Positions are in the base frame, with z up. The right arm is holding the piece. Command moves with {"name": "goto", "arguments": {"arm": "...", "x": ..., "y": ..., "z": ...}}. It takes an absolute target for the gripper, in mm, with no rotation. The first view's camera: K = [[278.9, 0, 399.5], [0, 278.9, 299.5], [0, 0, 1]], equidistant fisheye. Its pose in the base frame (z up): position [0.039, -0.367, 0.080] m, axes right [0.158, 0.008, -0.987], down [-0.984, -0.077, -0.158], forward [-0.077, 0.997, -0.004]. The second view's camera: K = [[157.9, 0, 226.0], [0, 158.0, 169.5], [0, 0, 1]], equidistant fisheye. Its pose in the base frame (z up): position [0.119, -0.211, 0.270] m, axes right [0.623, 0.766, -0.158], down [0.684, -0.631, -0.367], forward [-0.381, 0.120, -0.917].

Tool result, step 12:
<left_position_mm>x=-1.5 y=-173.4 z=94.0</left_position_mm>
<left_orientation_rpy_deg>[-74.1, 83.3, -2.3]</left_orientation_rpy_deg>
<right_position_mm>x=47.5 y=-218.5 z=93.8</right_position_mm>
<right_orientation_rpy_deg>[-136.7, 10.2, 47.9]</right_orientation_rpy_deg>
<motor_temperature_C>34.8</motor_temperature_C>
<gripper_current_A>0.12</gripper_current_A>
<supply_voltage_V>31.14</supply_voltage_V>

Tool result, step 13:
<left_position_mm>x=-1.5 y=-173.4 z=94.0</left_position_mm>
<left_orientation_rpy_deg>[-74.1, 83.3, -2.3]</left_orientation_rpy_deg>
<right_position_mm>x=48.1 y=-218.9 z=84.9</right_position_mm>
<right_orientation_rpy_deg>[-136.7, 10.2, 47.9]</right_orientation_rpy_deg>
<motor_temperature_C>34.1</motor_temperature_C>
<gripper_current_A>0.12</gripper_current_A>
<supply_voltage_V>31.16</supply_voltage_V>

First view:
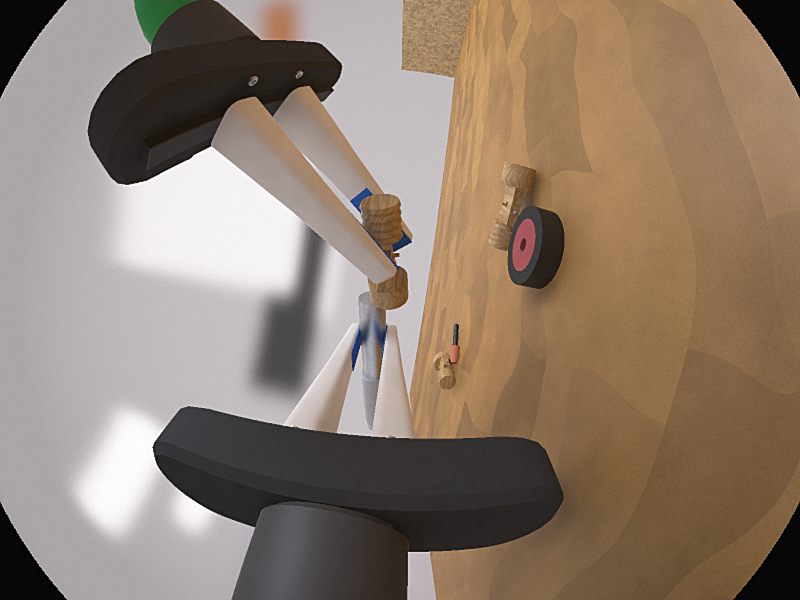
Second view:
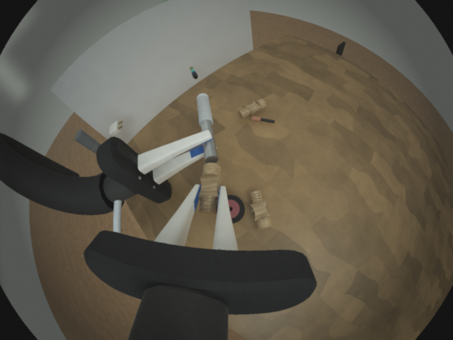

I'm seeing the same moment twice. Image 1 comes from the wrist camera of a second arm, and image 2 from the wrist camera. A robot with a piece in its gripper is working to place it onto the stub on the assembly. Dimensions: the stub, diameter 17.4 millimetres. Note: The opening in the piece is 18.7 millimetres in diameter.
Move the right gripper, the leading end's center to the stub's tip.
{"name": "goto", "arguments": {"arm": "right", "x": 45.3, "y": -214.0, "z": 95.8}}

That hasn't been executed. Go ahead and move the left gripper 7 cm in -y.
{"name": "goto", "arguments": {"arm": "left", "x": -1.5, "y": -243.4, "z": 94.0}}
